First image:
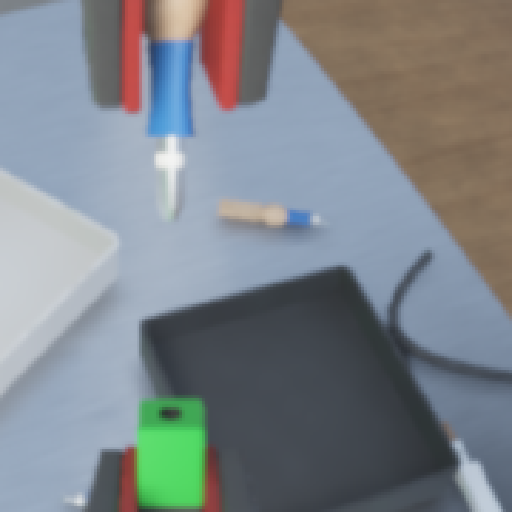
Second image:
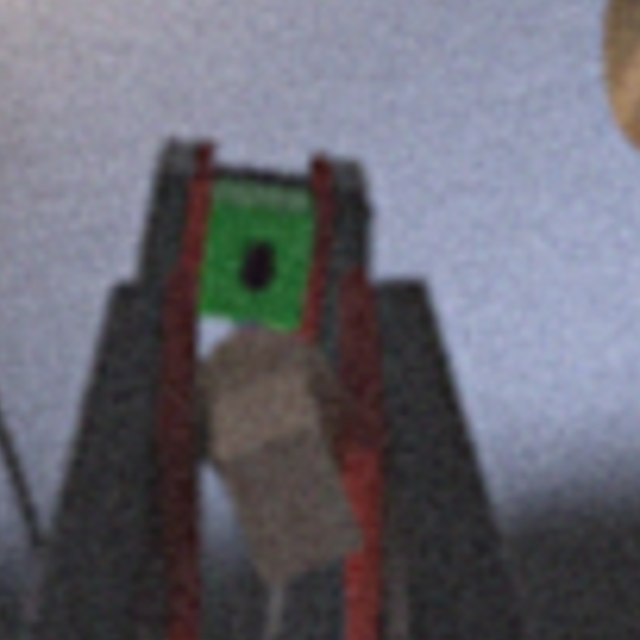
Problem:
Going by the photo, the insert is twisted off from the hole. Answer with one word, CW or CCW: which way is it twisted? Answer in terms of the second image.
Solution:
CCW
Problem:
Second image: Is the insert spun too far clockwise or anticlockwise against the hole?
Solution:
anticlockwise
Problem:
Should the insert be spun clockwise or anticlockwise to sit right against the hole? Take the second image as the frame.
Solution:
clockwise
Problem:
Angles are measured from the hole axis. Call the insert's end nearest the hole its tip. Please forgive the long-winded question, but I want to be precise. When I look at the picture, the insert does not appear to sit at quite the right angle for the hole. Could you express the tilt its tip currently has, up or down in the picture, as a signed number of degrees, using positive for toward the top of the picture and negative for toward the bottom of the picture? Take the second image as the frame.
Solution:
-6.9°
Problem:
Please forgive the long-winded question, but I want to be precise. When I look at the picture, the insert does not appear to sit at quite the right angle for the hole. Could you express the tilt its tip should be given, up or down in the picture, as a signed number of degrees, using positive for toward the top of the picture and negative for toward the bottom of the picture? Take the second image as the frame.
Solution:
+6.9°
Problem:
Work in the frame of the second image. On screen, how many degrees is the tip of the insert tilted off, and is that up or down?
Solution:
6.9°, down
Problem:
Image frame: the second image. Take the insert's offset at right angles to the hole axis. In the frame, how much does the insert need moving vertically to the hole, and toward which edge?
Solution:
1.8 mm, toward the top edge
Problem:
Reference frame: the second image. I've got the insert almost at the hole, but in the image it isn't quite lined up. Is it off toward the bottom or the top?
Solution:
bottom
